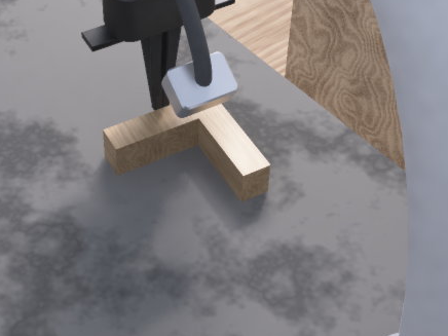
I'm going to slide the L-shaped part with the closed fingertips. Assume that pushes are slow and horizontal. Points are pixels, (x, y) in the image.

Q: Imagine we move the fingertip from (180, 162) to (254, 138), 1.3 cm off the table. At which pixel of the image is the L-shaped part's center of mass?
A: (192, 141)

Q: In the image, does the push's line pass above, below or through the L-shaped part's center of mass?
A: Below it

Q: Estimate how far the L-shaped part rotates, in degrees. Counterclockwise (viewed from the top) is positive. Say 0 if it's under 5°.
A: 18
